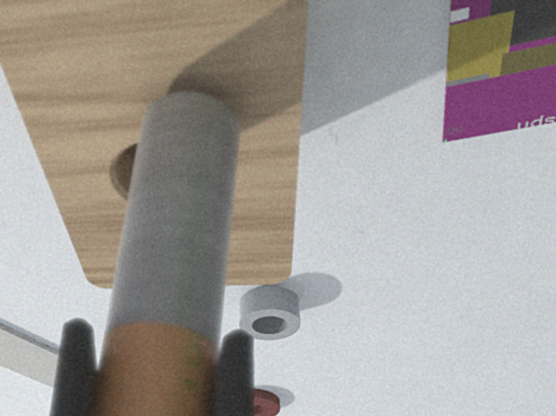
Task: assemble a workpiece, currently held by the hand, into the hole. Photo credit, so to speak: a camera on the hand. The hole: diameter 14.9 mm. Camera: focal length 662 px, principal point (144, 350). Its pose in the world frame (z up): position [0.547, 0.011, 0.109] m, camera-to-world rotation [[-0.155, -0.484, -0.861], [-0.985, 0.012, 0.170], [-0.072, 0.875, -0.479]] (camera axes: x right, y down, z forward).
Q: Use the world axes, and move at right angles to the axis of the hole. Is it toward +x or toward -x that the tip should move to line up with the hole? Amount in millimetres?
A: 12.3 mm -x

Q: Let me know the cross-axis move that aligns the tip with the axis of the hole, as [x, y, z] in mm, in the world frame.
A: [-12.3, 6.4, 0.0]

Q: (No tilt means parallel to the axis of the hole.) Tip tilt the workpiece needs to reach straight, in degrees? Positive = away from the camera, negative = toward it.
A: +5°

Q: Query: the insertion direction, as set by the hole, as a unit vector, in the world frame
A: [0.00, 0.00, -1.00]

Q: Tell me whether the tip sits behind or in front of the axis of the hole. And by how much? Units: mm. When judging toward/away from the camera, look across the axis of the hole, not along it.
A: 13.2 mm in front

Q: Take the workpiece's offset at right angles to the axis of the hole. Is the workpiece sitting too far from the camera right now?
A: No

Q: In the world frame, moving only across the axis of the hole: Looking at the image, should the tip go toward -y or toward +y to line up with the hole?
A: +y

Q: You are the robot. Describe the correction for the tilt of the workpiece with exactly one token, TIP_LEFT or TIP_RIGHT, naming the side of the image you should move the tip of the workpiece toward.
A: TIP_LEFT

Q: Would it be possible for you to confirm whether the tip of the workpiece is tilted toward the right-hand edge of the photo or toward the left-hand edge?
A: It is tilted toward the right-hand edge.

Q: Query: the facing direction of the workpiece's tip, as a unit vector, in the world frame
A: [0.07, -0.07, -0.99]

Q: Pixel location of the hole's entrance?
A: (159, 177)

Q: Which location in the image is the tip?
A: (190, 127)

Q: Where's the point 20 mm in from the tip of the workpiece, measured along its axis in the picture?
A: (175, 243)

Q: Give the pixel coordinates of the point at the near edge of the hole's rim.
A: (161, 143)

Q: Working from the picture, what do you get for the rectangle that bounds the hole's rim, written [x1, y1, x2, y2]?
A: [114, 143, 204, 207]

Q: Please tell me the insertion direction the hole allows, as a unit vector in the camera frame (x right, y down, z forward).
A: [0.07, -0.88, 0.48]

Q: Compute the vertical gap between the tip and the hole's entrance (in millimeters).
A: 2.6

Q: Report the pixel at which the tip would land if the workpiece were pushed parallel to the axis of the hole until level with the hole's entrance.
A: (191, 115)

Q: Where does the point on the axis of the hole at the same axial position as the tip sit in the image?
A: (158, 189)

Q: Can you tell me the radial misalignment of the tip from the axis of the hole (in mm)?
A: 13.9
